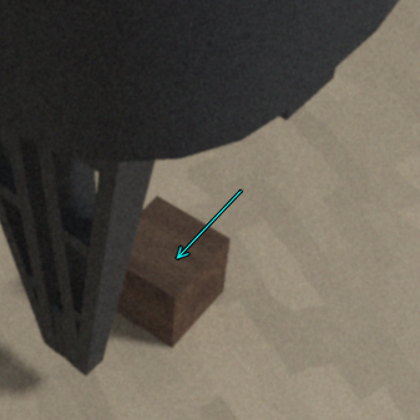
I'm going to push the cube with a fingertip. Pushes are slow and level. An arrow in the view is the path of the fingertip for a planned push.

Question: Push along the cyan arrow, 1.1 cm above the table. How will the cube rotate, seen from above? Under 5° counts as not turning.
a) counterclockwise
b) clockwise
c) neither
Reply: c
